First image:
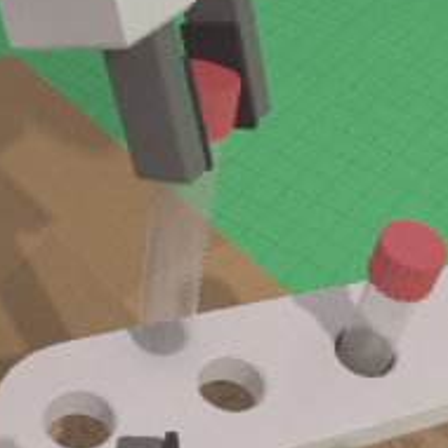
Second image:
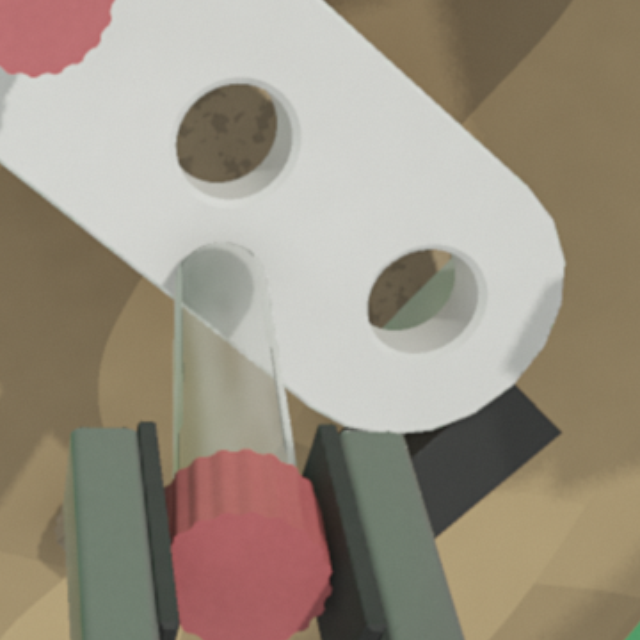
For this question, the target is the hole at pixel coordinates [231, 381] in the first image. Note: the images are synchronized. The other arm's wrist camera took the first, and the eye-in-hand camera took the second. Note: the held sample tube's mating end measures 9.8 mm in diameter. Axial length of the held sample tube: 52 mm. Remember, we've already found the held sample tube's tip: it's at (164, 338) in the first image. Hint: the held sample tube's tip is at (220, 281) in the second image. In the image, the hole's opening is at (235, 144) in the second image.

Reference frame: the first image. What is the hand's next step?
Tilt the held sample tube's tail end 3.0 degrees right and 9.5 degrees toward the camera, pivoting on its tip. Shift the held sample tube 13.4 mm right and 5.6 mm toward the camera. Then guide it straight in.
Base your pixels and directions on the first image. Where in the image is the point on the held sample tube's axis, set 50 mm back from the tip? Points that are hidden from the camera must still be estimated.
(198, 85)
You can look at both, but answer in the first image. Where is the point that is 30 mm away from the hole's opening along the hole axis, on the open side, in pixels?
(265, 265)
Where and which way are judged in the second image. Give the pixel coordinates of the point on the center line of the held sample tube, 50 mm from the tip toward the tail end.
(241, 569)
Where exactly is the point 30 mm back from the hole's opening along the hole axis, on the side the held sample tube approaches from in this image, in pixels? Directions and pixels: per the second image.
(306, 224)
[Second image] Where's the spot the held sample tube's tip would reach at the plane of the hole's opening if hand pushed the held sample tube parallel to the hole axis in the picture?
(218, 278)
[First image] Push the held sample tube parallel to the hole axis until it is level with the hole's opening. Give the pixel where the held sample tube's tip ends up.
(164, 341)
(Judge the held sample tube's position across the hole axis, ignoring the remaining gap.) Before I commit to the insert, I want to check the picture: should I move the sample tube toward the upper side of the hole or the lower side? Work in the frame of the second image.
Move it toward the upper side in the picture.
